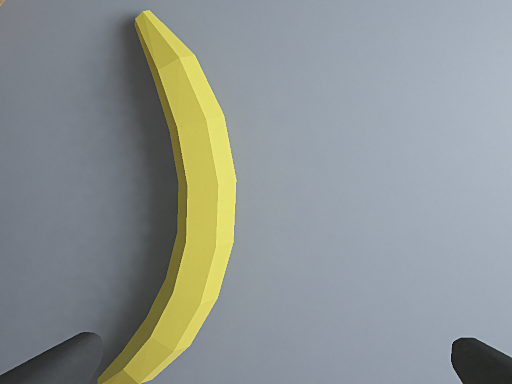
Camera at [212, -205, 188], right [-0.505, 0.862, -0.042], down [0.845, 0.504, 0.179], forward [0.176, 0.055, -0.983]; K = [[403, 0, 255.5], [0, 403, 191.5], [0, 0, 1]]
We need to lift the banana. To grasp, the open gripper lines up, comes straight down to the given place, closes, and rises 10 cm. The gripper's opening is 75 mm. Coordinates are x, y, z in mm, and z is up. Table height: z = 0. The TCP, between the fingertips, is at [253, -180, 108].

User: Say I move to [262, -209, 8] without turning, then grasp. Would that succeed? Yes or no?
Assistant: Yes
